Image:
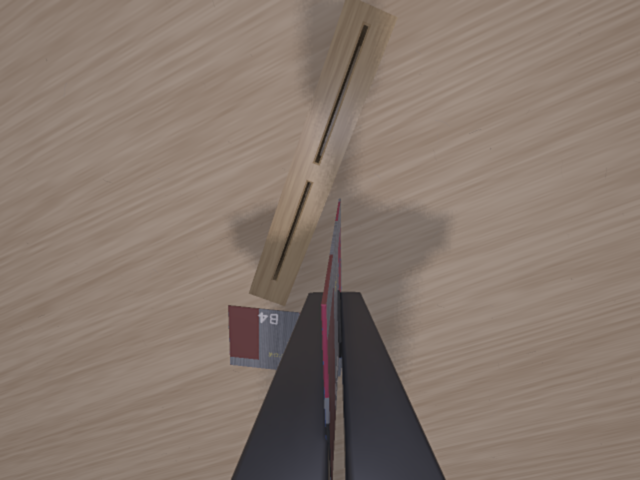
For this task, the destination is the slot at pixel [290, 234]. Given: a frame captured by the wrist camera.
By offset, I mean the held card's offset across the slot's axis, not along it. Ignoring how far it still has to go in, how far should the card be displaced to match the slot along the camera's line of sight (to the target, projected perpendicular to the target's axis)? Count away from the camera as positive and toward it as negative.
-1 mm
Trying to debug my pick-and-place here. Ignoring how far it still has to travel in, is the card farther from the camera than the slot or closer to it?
Farther
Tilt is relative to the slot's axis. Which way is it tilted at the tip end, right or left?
right
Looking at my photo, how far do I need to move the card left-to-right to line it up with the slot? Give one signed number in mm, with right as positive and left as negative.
-25 mm
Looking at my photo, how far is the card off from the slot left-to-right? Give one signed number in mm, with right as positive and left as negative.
+25 mm
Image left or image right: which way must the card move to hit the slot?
Image left
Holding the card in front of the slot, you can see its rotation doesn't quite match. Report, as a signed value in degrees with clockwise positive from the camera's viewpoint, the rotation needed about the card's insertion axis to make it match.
+22.3 degrees
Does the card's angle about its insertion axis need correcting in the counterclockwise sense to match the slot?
No.
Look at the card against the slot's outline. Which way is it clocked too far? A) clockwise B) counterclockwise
B
